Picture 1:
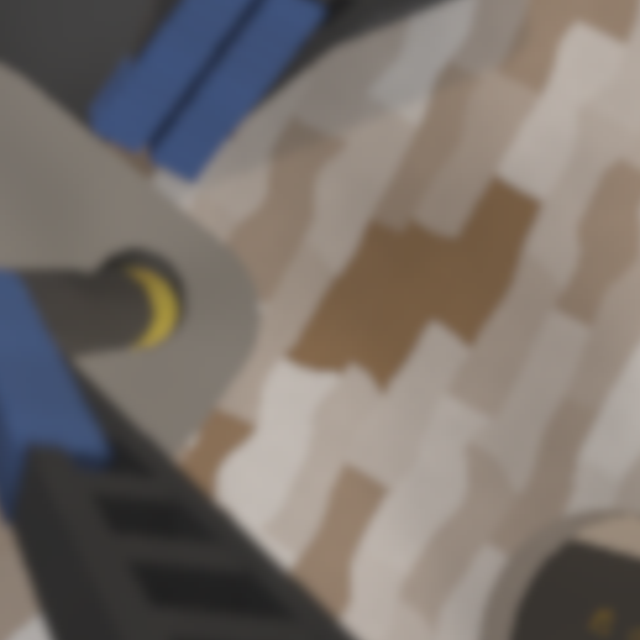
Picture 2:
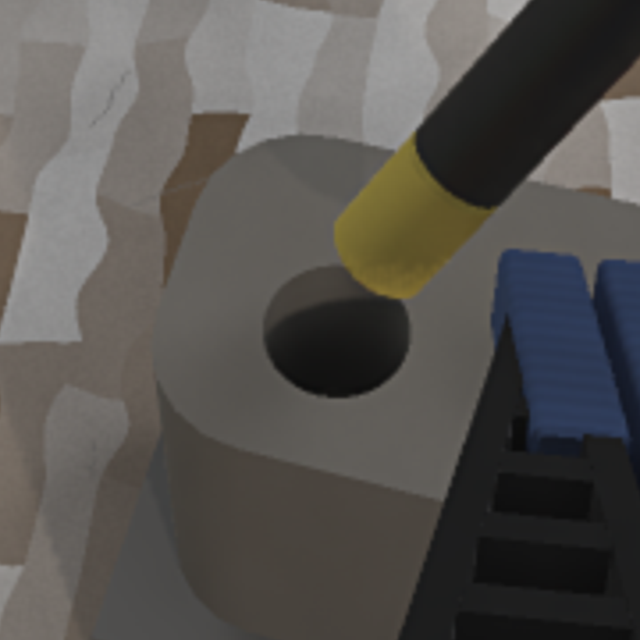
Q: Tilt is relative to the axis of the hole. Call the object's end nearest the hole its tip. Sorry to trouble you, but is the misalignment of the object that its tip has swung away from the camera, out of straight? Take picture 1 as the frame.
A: Yes
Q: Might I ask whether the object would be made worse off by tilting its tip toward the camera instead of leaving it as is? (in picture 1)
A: No
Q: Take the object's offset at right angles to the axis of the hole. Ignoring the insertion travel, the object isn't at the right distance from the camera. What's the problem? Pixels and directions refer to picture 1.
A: It's too close to the camera.
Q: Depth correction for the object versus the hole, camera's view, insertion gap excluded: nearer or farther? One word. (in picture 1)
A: farther
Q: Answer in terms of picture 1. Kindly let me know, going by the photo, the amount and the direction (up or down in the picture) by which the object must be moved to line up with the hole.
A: Up, 1.3 mm
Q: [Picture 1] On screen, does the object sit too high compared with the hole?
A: No
